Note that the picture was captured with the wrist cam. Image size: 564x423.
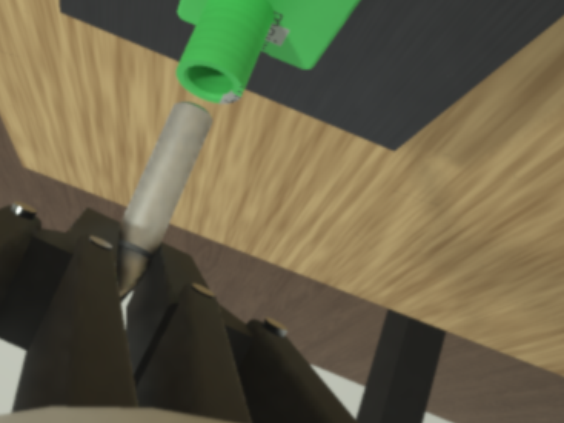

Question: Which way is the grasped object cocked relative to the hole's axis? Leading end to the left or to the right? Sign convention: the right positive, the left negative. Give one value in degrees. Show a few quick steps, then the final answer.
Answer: Leading end at [194, 110]
30 mm back along its center line: [149, 212]
If it were straight, that would be at [150, 209]
The difference has a component of 0.3 px to the left
At about 4.01 px/mm, that's 0.3 / 4.01 = 0.1 mm
Its back end leans asin(0.1 / 30) = 0° that way
=> 0
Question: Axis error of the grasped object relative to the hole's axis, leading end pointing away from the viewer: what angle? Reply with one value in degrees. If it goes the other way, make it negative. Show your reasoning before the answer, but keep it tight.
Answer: Leading end at [194, 110]
30 mm back along its center line: [149, 212]
If it were straight, that would be at [150, 209]
The difference has a component of 3.5 px away from the viewer
At about 1.28 px/mm, that's 3.5 / 1.28 = 2.7 mm
Its back end leans asin(2.7 / 30) = 5° that way, so its leading end points toward the viewer
=> -5
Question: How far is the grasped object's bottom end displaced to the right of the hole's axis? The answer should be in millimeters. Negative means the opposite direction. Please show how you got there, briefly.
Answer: Leading end at [194, 110], hole at [208, 82]
Gap along the axis ≈ 8.9 mm
Pushed straight in, it lands at [206, 83]
Its miss has a component of 2.0 px to the left
Scale that way ≈ 3.77 px/mm
Offset = 2.0 / 3.77 = 0.5 mm
=> -0.5
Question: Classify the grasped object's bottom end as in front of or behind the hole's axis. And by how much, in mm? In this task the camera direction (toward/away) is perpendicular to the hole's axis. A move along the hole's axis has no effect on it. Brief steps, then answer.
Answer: Leading end at [194, 110], hole at [208, 82]
Gap along the axis ≈ 8.9 mm
Pushed straight in, it lands at [206, 83]
Its miss has a component of 1.5 px away from the viewer
Scale that way ≈ 2.0 px/mm
Offset = 1.5 / 2.0 = 0.8 mm
=> behind, 0.8 mm
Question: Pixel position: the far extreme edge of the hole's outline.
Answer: [203, 93]
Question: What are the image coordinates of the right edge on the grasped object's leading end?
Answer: [209, 117]
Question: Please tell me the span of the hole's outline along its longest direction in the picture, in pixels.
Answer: 48 px
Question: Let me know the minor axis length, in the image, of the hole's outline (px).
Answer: 25 px
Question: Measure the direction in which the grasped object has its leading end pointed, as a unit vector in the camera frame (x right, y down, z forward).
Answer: [0.40, -0.89, 0.22]
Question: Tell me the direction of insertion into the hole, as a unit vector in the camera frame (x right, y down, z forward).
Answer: [0.40, -0.87, 0.30]
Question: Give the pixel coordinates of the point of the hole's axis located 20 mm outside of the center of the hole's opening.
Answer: [181, 145]
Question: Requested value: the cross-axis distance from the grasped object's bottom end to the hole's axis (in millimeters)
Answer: 0.9 mm
